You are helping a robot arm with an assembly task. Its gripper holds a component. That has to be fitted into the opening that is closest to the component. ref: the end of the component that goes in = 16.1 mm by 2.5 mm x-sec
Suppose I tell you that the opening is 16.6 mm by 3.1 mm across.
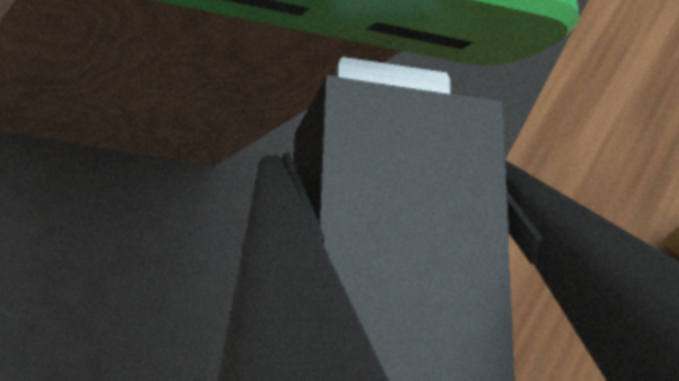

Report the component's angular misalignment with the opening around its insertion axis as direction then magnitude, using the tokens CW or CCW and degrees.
CCW 18

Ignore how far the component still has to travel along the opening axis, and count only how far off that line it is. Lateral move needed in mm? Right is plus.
4.4 mm

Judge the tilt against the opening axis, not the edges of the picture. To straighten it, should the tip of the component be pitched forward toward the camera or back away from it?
The tip should be pitched forward toward the camera.

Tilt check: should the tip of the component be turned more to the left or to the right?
left

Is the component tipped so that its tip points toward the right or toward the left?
Its tip points toward the right.

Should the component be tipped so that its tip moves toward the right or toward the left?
Its tip should move toward the left.

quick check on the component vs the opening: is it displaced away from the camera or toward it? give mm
away from the camera, 1.3 mm

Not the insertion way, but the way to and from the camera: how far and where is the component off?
1.3 mm too far from the camera

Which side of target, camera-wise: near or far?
Far.
